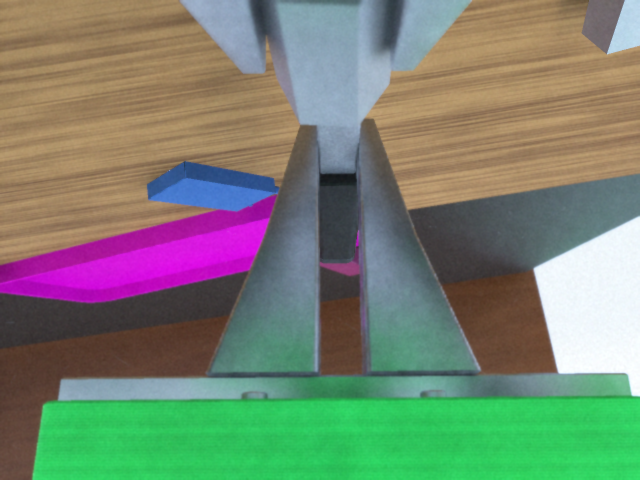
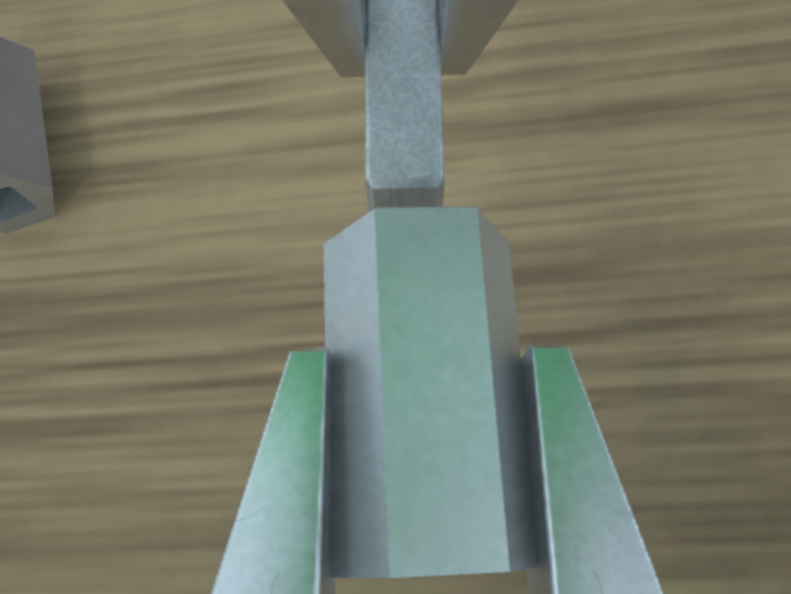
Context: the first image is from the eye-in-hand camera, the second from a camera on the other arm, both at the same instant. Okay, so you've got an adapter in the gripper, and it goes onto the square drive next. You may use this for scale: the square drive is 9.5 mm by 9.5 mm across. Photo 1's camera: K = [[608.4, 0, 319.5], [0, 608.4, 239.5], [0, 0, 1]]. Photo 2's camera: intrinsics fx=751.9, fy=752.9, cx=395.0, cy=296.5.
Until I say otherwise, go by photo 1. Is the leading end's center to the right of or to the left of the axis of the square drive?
left
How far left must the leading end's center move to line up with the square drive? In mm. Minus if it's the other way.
-1.2
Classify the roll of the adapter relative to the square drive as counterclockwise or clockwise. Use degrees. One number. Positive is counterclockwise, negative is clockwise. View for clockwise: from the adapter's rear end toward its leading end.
25
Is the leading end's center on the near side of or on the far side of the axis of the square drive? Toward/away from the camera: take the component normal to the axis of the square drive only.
near side
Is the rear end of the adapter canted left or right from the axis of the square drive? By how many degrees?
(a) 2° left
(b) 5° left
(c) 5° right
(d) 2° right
a
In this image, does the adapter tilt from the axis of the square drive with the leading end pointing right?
yes
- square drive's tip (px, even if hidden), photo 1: (338, 87)
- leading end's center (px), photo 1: (332, 81)
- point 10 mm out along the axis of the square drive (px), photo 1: (339, 60)
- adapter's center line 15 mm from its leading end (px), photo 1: (329, 36)
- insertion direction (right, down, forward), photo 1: [0.02, 0.26, 0.97]
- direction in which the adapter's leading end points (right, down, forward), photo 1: [0.06, 0.26, 0.96]
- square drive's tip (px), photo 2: (405, 202)
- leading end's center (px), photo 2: (416, 240)
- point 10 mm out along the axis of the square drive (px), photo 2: (406, 278)
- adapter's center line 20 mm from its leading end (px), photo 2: (427, 409)
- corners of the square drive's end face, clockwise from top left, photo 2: (371, 188), (438, 186), (436, 215), (374, 216)
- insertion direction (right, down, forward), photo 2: [-0.01, -0.95, 0.32]
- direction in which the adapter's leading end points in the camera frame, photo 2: [-0.05, -0.95, 0.32]
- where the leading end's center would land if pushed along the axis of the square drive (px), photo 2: (415, 194)
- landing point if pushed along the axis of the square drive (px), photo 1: (332, 96)
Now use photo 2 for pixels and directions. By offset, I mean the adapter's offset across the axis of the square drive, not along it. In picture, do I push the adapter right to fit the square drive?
No
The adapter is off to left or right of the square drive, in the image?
Right
